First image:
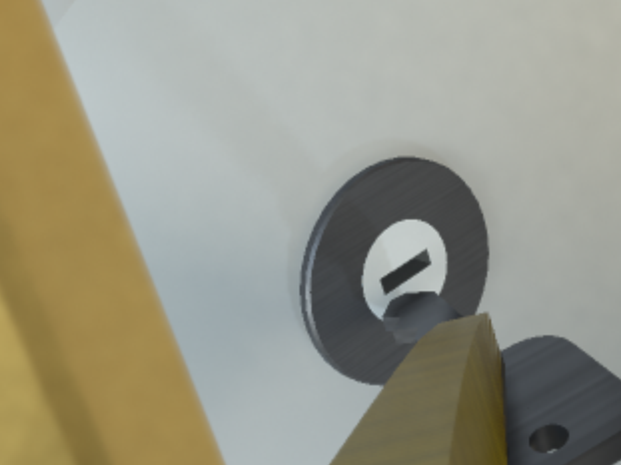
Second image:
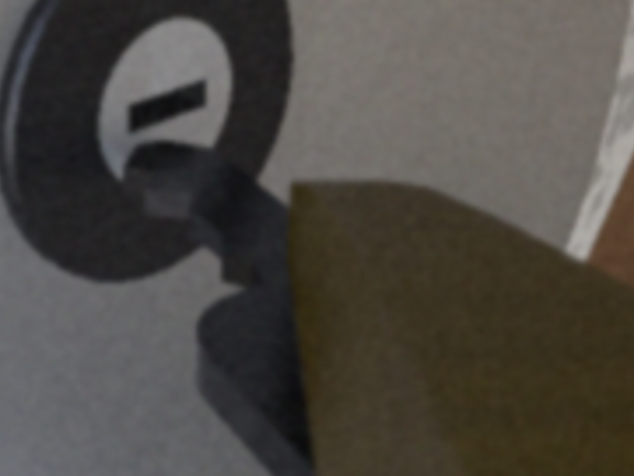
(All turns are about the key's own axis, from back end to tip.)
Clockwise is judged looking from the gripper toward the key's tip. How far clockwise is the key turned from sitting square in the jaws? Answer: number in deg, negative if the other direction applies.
1
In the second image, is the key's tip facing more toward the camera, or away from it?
Away
